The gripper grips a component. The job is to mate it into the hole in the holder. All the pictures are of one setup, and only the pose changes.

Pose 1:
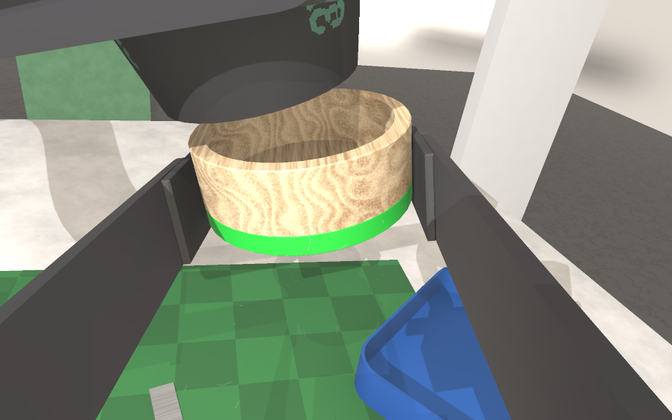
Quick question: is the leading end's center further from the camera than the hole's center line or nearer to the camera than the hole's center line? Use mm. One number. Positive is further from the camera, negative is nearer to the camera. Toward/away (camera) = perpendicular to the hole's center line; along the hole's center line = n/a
-4.7
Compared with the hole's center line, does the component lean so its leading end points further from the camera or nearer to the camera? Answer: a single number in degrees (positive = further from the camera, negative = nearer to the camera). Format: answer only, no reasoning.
2
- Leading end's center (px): x=261, y=80
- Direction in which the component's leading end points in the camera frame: [0.19, 0.82, 0.54]

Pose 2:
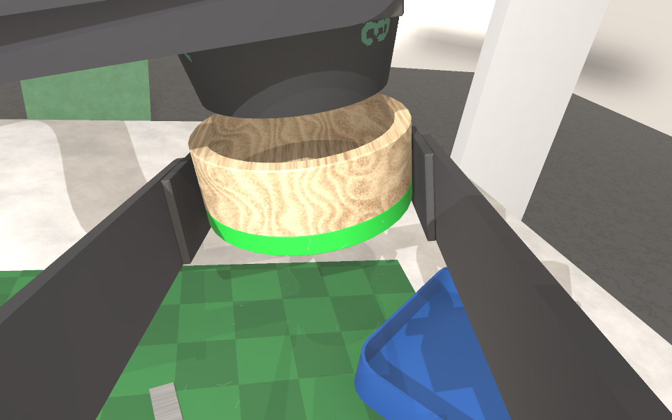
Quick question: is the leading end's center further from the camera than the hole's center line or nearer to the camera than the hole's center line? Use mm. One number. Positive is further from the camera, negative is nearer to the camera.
0.0
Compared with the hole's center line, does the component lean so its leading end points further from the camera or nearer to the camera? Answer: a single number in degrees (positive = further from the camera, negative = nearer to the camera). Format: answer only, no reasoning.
0
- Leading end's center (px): x=294, y=85
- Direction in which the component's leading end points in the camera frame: [0.09, 0.86, 0.51]

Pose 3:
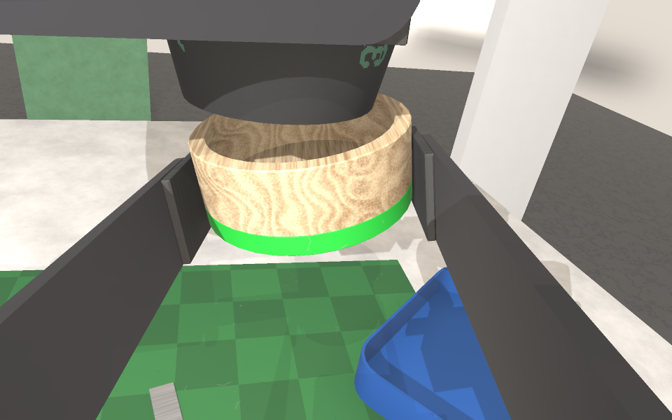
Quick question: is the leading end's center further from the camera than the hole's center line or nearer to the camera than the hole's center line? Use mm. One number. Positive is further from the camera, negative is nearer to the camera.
-1.3
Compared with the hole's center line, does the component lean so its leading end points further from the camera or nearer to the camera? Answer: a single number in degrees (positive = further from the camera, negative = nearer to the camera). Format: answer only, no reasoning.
-2
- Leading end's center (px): x=280, y=94
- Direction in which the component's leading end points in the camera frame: [-0.10, 0.88, 0.46]

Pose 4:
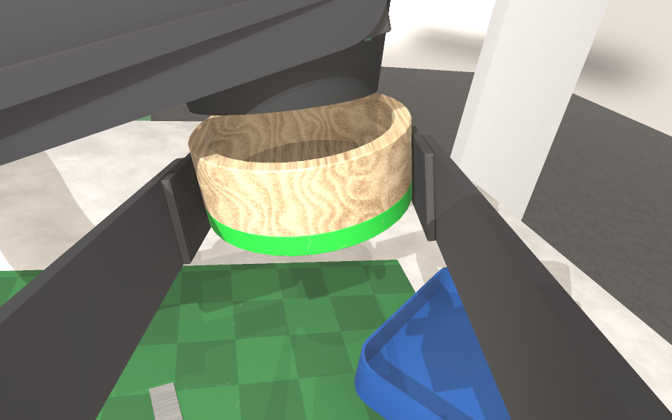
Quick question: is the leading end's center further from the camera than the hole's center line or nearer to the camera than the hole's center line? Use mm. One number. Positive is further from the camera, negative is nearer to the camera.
-1.2
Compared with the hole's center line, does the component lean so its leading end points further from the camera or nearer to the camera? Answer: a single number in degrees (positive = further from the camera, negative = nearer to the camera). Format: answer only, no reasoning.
-10
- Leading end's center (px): x=284, y=98
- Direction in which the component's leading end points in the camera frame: [0.09, 0.94, 0.34]

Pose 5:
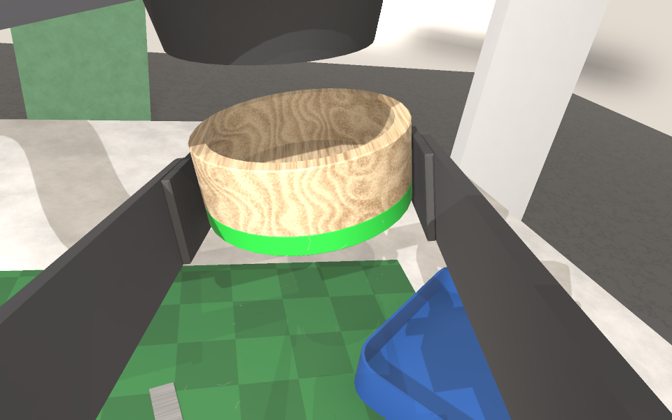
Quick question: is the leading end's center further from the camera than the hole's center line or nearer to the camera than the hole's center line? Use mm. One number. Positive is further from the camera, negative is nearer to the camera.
-6.0
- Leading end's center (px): x=271, y=39
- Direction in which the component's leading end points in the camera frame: [0.02, 0.86, 0.51]

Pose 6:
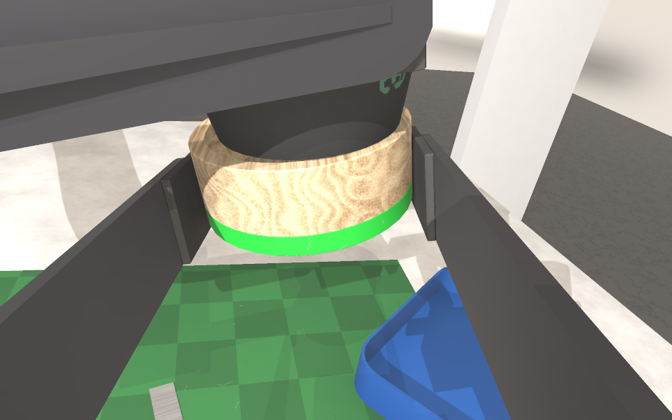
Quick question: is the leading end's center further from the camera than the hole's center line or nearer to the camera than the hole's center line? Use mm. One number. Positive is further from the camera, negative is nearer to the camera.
-2.4
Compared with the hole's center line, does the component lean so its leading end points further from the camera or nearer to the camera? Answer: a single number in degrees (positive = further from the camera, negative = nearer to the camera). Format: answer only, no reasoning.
1
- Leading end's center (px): x=308, y=119
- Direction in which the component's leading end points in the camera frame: [0.06, 0.85, 0.52]

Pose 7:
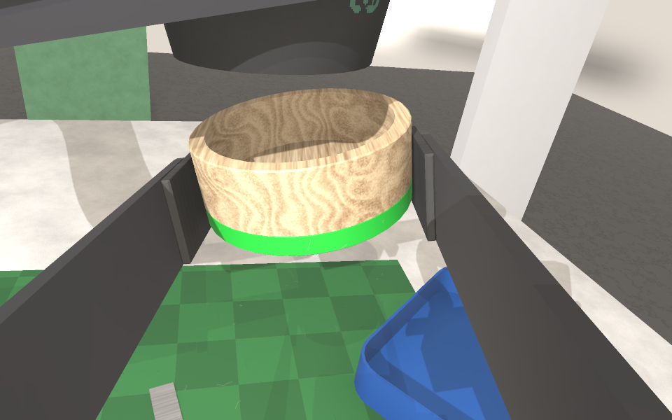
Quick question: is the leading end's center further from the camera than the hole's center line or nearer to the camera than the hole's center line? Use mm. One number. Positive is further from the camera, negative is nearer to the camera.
-0.3
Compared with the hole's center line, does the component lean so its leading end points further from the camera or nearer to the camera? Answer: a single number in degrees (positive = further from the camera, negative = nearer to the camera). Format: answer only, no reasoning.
-3
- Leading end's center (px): x=274, y=56
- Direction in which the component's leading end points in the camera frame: [-0.06, 0.90, 0.43]

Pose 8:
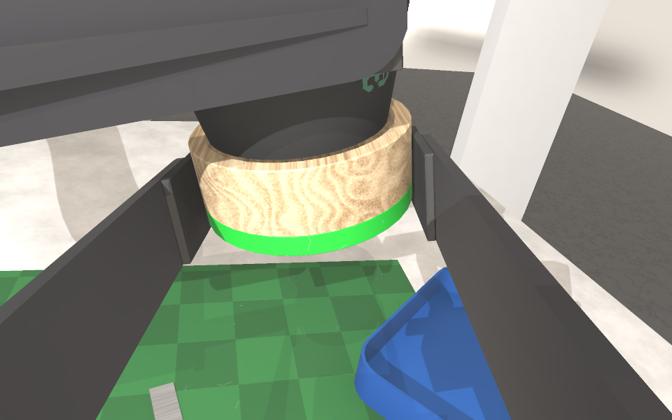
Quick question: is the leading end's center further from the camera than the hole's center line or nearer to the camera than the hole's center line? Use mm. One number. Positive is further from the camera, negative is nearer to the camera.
-0.2
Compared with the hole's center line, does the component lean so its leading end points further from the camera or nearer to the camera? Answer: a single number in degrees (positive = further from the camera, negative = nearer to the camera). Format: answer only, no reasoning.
0
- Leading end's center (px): x=298, y=121
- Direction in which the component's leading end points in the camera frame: [0.09, 0.86, 0.50]
